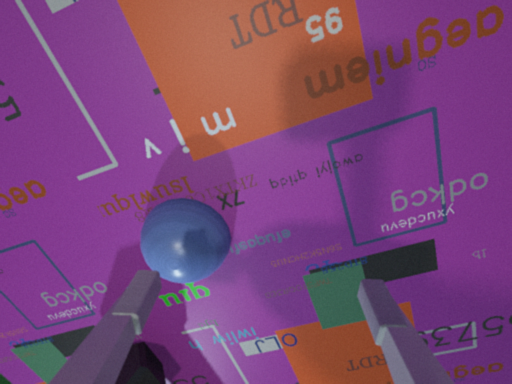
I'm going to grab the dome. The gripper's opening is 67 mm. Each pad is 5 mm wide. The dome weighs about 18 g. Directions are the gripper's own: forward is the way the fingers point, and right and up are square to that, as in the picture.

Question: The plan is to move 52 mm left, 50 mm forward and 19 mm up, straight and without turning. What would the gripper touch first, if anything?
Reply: Nothing

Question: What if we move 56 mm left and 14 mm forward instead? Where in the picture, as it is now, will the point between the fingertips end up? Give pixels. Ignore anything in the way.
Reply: [116, 251]

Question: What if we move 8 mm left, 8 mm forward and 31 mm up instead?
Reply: [236, 190]

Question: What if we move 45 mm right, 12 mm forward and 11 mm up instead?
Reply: [387, 239]
